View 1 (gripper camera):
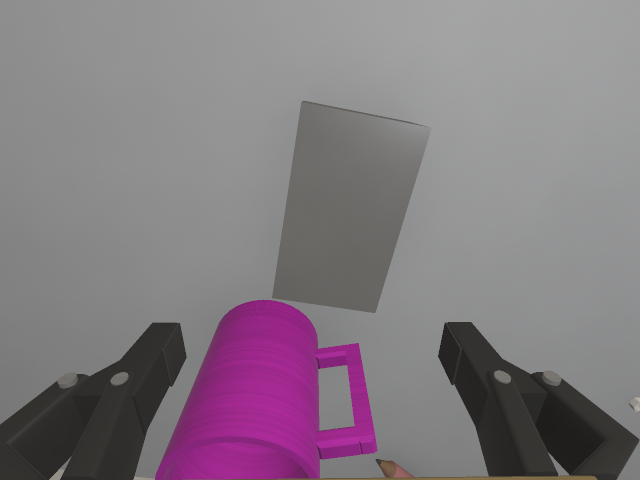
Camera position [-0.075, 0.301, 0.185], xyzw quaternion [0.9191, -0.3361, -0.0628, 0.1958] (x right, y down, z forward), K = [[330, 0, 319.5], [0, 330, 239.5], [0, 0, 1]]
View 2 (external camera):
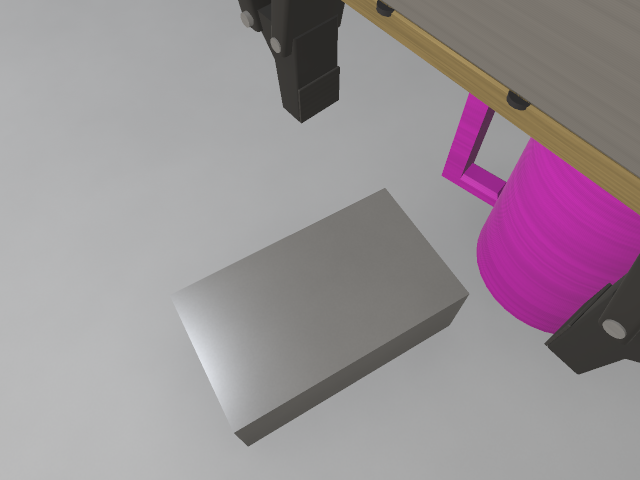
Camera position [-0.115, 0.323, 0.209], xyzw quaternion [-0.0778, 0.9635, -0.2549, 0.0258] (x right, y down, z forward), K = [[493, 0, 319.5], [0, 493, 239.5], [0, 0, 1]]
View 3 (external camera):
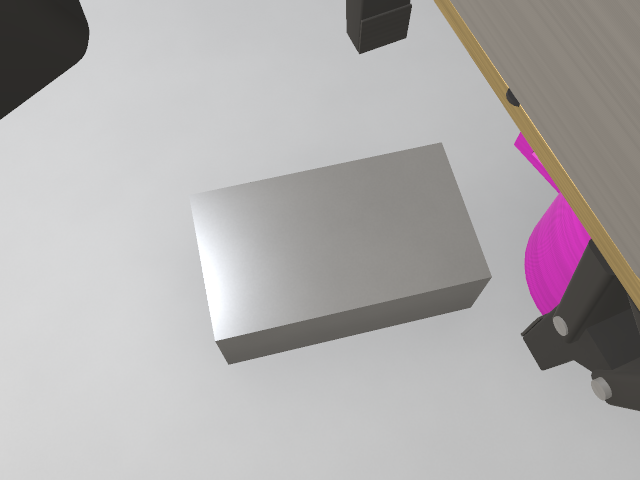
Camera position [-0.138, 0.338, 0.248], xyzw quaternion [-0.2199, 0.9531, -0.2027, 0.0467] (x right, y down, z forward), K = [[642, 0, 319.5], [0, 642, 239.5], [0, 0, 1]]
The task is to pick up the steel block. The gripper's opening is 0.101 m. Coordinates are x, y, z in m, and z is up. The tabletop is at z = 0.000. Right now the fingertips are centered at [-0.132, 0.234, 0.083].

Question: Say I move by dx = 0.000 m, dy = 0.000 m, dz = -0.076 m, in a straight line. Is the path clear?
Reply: Yes

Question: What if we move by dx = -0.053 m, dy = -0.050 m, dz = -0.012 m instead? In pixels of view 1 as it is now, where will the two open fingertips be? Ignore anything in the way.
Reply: [199, 436] and [396, 434]

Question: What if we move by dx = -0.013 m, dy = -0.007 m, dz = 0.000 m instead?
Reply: [175, 367] and [423, 366]

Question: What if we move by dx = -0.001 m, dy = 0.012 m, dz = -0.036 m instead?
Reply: [190, 275] and [400, 275]

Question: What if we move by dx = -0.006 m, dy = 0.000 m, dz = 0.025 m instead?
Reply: [143, 401] and [450, 399]

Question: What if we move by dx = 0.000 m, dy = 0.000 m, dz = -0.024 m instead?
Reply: [202, 304] and [423, 304]

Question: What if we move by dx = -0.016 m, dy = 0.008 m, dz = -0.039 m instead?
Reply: [179, 294] and [379, 294]
